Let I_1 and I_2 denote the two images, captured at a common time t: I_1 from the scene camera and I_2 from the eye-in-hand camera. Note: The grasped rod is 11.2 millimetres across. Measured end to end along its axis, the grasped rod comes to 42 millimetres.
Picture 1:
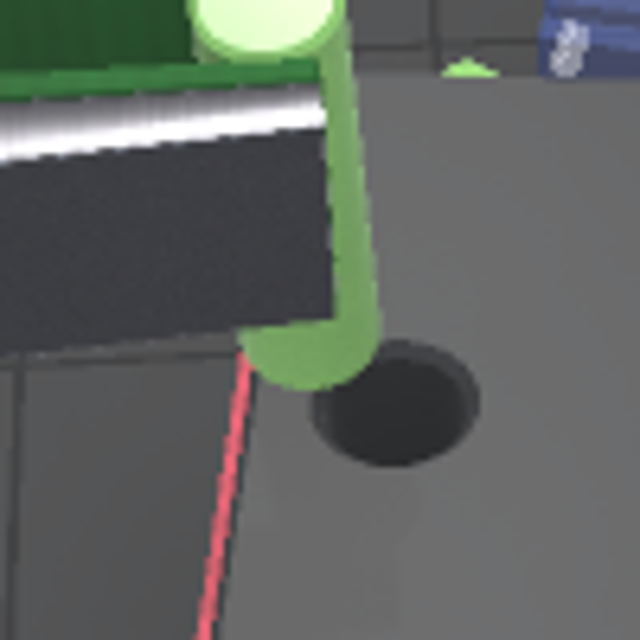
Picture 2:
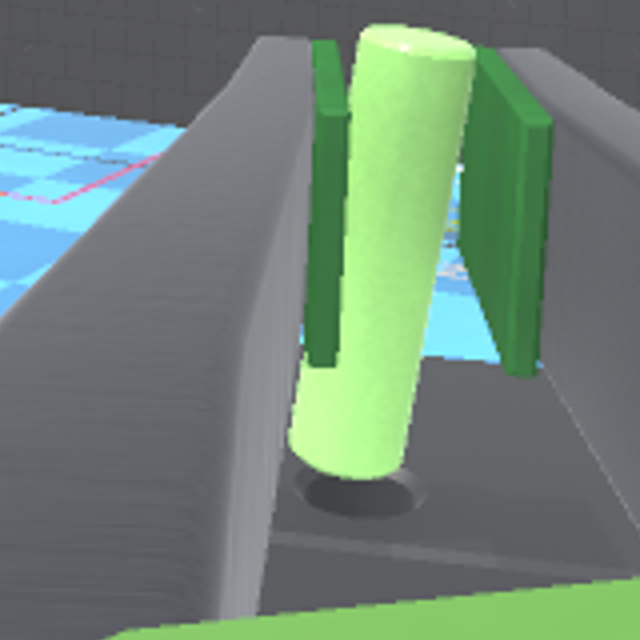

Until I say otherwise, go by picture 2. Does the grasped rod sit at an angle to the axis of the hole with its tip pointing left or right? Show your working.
Tip at (344, 454)
30 mm back along its center line: (398, 158)
If it were straight, that would be at (360, 152)
The difference has a component of 38.0 px right
At about 10.55 px/mm, that's 38.0 / 10.55 = 3.6 mm
Its top leans asin(3.6 / 30) = 7° that way, so its tip points left
Final answer: left

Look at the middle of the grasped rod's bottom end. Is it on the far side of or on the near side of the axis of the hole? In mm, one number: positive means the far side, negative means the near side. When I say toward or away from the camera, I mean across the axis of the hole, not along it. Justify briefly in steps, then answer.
Picture 2: tip at (344, 454), hole at (359, 486)
Picture 1: tip at (311, 336), hole at (395, 403)
Let g be the gap along the axis, d the offset away from picture 2's camera, and s the offset to the right in picture 2
s ≈ -1.7 mm
In picture 2 it looks 2.8 mm out along the axis: 0.91 g + 0.42 d = 2.8
In picture 1 it looks -6.3 mm across the axis (right is positive): 1.0 d - 0.07 s = -6.3
Solving: g = 6.0 mm, d = -6.4 mm
Final answer: -6.4

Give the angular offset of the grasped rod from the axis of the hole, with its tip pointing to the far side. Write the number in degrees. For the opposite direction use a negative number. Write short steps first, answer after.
If it were straight, the grasped rod would be seen about 66° from end-on
It's seen about 65° from end-on
Its top leans 66 - 65 = 1° to the near side, so its tip points to the far side
Final answer: 1
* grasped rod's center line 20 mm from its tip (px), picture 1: (290, 183)
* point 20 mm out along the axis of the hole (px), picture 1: (384, 230)
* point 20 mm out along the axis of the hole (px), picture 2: (370, 296)
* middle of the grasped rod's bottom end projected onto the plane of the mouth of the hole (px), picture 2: (341, 514)
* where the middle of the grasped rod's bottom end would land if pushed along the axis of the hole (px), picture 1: (315, 388)

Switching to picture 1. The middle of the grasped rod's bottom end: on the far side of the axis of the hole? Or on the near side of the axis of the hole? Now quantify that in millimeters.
2.2 mm to the far side

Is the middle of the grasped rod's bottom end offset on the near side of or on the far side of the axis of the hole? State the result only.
far side
